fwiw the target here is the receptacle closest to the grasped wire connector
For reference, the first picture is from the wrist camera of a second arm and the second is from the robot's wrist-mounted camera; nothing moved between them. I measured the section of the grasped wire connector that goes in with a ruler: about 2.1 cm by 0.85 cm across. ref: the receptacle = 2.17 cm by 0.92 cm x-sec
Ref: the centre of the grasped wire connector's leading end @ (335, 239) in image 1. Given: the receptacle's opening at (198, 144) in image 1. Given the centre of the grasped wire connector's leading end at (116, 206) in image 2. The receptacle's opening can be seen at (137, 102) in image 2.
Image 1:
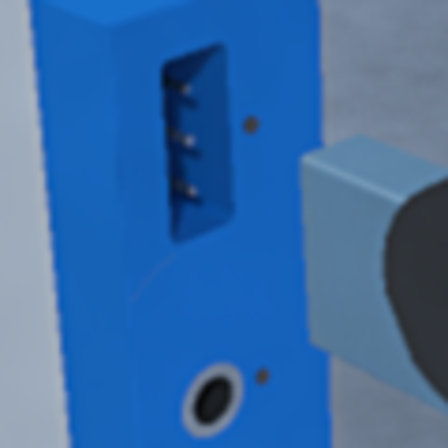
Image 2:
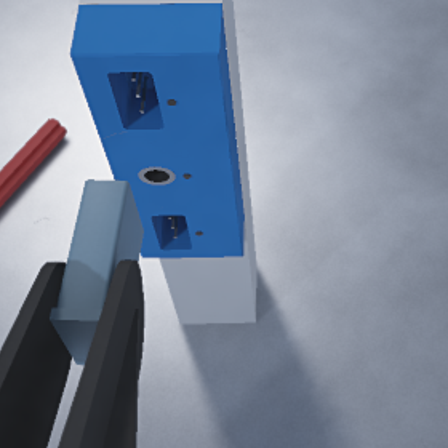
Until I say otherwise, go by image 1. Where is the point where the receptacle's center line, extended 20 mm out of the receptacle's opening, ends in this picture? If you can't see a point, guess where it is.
(327, 200)
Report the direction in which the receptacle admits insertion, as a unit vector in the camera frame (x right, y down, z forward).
[-0.72, -0.29, 0.63]
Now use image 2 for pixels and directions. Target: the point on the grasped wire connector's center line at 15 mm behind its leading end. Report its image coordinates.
(102, 277)
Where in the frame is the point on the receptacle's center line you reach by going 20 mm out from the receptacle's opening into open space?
(127, 185)
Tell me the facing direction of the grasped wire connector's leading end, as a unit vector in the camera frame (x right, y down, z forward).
[0.03, -0.78, 0.63]
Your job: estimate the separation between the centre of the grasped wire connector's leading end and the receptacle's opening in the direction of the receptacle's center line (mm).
23.4
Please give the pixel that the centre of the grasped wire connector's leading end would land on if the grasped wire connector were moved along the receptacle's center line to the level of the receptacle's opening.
(128, 108)
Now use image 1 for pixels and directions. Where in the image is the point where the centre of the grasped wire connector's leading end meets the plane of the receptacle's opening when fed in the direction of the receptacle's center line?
(183, 171)
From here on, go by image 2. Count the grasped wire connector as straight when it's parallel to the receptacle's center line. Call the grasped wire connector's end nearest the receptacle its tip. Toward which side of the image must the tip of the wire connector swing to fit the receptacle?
Left
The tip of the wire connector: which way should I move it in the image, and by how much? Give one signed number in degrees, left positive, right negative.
3°
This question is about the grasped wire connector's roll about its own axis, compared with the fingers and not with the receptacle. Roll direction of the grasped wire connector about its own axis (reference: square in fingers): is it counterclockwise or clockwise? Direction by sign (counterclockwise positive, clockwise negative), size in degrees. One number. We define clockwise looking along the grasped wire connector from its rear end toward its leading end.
0
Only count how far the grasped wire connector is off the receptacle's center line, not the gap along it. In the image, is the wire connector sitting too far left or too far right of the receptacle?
Left
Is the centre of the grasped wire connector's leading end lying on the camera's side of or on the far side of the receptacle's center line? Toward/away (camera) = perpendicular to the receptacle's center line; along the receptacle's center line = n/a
far side
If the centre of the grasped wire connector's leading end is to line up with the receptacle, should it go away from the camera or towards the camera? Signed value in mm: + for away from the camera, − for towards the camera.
-2.8
